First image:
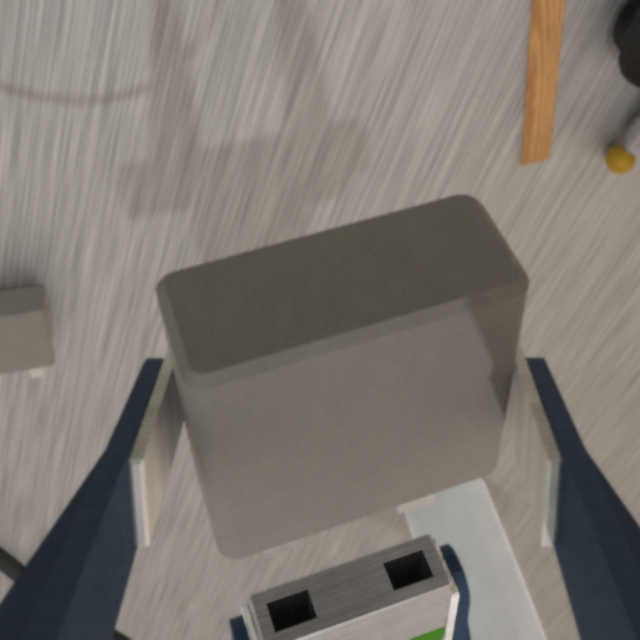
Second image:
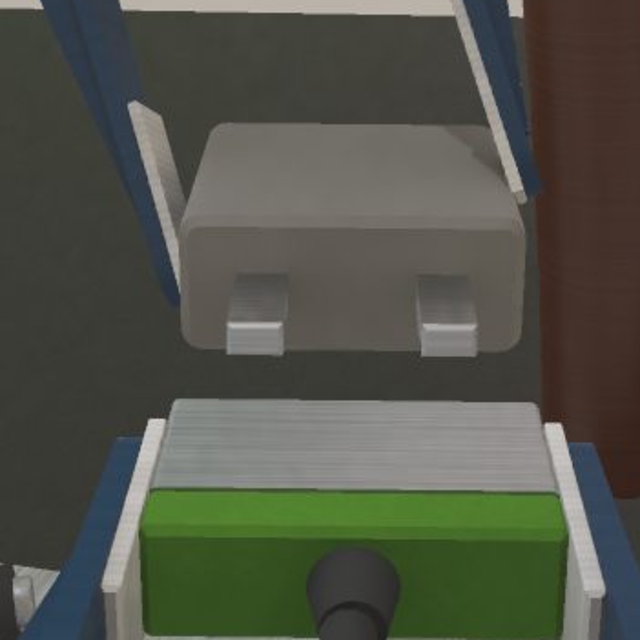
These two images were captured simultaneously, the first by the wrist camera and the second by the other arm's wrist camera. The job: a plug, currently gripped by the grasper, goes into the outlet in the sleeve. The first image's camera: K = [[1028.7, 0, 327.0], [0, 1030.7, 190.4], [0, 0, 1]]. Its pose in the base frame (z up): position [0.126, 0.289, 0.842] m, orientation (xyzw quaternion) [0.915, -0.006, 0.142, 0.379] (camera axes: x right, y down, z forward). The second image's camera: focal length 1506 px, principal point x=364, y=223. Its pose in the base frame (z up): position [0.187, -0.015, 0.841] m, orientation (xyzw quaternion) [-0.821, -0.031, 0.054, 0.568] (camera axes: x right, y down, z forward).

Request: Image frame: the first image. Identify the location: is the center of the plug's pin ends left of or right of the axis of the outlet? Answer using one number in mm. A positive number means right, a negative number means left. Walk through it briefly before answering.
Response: Tip at x=347, y=519, outlet at x=350, y=590
Gap along the axis ≈ 25.8 mm
Pushed straight in, it lands at x=347, y=590
Its miss has a component of 2.9 px left
Scale that way ≈ 5.64 px/mm
Offset = 2.9 / 5.64 = 0.5 mm
Final answer: -0.5
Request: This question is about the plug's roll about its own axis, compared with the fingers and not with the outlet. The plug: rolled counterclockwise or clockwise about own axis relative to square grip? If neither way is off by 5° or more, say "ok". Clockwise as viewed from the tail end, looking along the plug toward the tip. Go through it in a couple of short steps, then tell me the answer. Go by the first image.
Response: Across its tip, its midline runs from x=262, y=548 to x=429, y=492
Square in the fingers, that would run from x=258, y=520 to x=436, y=519
So it's rolled about 20° counterclockwise
Final answer: counterclockwise
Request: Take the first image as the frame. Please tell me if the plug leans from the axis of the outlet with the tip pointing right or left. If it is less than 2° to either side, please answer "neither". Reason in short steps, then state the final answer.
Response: Tip at x=347, y=519
50 mm back along its center line: x=343, y=327
If it were straight, that would be at x=345, y=326
The difference has a component of 2.8 px left
At about 7.98 px/mm, that's 2.8 / 7.98 = 0.4 mm
Its tail end leans asin(0.4 / 50) = 0° that way
Final answer: neither
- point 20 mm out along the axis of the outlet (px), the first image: x=350, y=536
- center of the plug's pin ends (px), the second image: x=352, y=341
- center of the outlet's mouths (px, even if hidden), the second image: x=355, y=448
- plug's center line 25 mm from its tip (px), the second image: x=352, y=262
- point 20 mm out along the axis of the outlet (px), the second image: x=356, y=361
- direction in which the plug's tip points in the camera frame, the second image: [0.01, 0.33, -0.94]
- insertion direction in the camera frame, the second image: [0.00, 0.33, -0.94]
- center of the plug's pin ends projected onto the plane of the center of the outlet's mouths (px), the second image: x=350, y=449
